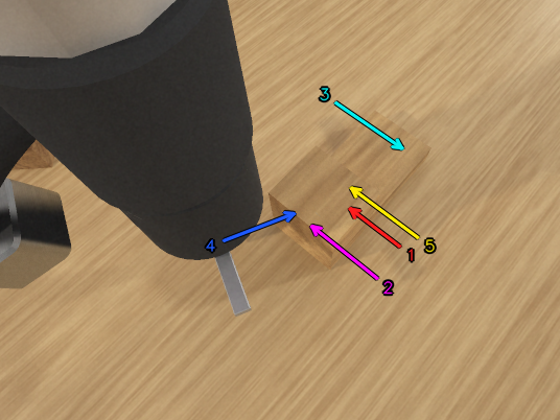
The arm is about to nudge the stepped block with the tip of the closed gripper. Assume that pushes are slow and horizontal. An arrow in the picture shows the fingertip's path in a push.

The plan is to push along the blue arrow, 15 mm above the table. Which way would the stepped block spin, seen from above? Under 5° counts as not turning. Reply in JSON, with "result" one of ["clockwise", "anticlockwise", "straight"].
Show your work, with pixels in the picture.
The push goes from (224, 240) to (293, 213).
In the picture, it goes mostly right.
The center of mass is at (341, 193).
The push's line passes through the center of mass.
Pushing right, through the center of mass, slides it with almost no turn.
Answer: {"result": "straight"}
